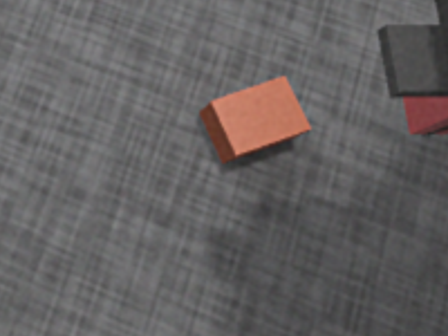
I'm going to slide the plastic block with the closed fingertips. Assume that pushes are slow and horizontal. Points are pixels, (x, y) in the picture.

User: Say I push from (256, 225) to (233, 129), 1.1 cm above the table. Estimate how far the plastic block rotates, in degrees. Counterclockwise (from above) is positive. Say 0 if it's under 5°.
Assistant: -36
